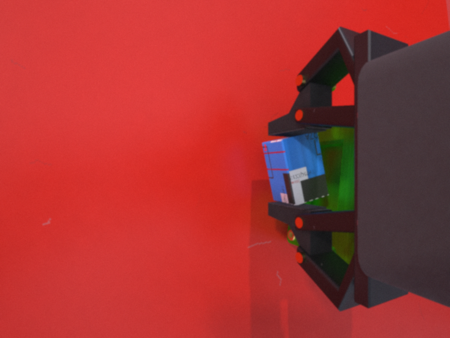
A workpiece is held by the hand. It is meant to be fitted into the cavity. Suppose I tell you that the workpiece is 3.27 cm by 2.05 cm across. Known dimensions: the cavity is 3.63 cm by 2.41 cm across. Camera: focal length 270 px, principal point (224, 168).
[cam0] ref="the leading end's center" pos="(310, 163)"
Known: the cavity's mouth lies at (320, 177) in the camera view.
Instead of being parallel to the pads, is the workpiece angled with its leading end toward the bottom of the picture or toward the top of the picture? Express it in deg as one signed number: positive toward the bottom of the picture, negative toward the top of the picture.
-13
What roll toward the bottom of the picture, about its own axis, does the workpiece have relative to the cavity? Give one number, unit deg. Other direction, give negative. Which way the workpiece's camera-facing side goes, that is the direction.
0
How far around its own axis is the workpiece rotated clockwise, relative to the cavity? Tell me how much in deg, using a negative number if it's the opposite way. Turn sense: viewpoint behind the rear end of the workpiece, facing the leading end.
0
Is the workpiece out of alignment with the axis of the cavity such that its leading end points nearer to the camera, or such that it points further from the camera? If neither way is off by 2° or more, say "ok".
Nearer
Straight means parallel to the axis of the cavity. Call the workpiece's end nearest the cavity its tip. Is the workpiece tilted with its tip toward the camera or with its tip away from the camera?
It's tilted 4° with its tip toward the camera.
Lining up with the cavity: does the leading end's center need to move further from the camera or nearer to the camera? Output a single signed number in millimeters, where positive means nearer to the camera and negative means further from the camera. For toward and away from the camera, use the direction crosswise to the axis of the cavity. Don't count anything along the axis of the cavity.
0.7
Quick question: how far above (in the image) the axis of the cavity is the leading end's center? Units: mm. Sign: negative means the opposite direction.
6.6
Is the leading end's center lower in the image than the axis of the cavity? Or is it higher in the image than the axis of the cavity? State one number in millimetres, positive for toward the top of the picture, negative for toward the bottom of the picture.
6.6
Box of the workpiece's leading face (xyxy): [295, 132, 328, 193]
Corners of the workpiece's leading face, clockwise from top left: (295, 136), (317, 132), (328, 193), (305, 189)
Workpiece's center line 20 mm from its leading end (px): (279, 172)
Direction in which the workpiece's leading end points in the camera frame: [0.92, -0.23, 0.33]
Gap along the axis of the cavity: 7.6 mm
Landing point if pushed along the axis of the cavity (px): (321, 165)
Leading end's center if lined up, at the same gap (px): (309, 175)
